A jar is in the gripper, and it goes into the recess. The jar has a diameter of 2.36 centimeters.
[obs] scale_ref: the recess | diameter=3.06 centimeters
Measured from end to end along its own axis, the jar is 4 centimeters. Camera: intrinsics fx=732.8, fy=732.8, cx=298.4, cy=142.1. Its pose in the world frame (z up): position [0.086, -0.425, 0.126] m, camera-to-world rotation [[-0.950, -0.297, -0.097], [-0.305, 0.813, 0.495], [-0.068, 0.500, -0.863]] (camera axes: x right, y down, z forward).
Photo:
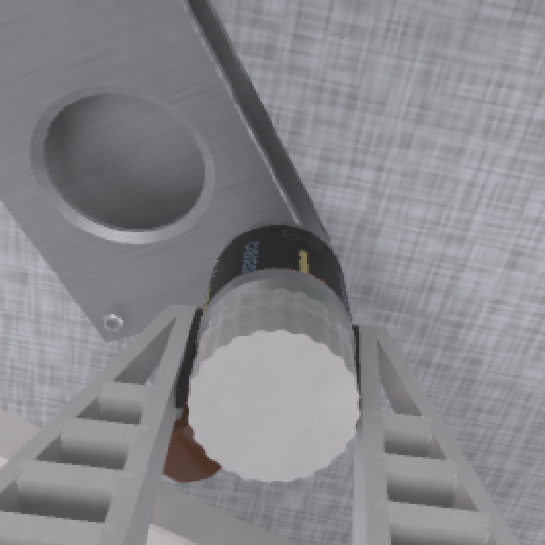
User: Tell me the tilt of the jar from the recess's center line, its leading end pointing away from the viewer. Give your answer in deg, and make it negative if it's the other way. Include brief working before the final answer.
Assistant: If it were straight, the jar would be seen about 41° from end-on
It's seen about 24° from end-on
Its rear end leans 41 - 24 = 17° toward the viewer, so its leading end points away from the viewer
So: 17

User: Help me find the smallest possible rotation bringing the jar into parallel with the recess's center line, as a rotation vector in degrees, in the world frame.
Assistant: [-17, 0, 0]

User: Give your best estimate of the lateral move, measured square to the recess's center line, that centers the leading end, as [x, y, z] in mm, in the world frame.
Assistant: [33.0, -5.8, 0.0]

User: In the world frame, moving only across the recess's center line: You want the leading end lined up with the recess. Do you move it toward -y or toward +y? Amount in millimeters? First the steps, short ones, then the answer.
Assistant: Move to the right ≈ -33.0 mm, along [-1.00, 0.00, 0.00]
Move away from the viewer ≈ -5.8 mm, along [0.00, 1.00, 0.00]
y: -33.0 × 0.0 + -5.8 × 1.0 = -5.8 mm
So: -y, 5.8 mm

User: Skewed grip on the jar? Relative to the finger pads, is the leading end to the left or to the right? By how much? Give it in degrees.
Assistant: Left, 3 degrees

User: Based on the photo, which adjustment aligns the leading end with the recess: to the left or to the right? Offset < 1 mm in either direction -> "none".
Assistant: Left

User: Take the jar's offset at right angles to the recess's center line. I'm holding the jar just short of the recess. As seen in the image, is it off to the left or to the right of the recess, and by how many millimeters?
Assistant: To the right, 33.0 mm

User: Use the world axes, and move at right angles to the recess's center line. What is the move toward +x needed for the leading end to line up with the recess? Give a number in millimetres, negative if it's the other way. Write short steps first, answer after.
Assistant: Move to the right ≈ -33.0 mm, along [-1.00, 0.00, 0.00]
Move away from the viewer ≈ -5.8 mm, along [0.00, 1.00, 0.00]
x: -33.0 × -1.0 + -5.8 × 0.0 = 33.0 mm
So: 33.0

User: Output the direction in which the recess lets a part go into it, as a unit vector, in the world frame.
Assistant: [0.00, 0.00, -1.00]

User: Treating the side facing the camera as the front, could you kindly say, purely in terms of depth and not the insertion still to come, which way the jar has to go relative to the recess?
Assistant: Toward the front

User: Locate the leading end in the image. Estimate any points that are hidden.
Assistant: (277, 277)

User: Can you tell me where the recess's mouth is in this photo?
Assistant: (122, 169)

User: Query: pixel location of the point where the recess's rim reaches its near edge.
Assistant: (138, 100)

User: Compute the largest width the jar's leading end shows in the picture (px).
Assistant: 107 px

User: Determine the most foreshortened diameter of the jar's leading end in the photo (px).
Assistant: 98 px

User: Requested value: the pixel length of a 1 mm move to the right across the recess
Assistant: 5.5

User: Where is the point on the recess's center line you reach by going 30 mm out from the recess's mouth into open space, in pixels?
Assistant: (67, 275)

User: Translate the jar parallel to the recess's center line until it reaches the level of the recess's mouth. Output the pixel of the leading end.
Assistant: (282, 243)
